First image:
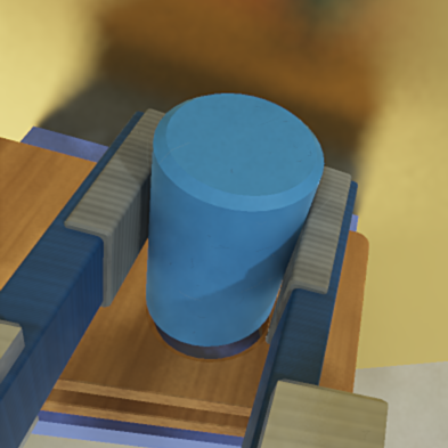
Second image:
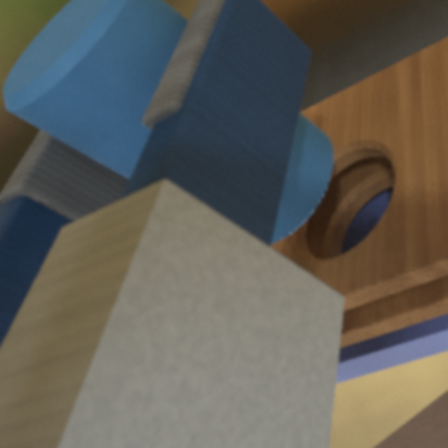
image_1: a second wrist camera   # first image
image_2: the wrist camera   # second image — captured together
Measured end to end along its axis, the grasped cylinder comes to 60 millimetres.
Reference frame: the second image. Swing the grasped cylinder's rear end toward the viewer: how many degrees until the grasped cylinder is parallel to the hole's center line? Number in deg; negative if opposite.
-1
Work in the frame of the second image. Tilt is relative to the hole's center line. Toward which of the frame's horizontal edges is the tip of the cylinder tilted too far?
Toward the top edge
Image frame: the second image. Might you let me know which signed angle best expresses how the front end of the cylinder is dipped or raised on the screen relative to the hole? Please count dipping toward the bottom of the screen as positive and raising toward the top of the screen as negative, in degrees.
-2°
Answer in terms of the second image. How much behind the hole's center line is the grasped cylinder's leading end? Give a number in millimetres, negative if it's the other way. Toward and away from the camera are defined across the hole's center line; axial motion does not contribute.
-5.3
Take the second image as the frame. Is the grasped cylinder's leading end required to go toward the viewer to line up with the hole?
no
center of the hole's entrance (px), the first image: (216, 304)
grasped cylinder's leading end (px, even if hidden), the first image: (213, 294)
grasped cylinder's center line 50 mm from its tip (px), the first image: (239, 173)
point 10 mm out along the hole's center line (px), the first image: (220, 287)
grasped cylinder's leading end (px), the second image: (287, 188)
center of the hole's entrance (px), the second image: (339, 197)
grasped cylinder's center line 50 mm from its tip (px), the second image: (106, 63)
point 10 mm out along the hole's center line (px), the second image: (315, 178)
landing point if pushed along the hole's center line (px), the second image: (334, 223)
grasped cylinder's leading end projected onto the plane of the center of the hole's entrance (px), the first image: (205, 327)
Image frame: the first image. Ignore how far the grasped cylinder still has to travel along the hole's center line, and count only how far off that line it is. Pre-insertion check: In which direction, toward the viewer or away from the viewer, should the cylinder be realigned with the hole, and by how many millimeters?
Away from the viewer, 8.0 mm
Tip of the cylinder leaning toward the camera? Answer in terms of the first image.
No
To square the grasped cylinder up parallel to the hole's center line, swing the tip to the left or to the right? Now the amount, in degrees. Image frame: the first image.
left, 1 degree
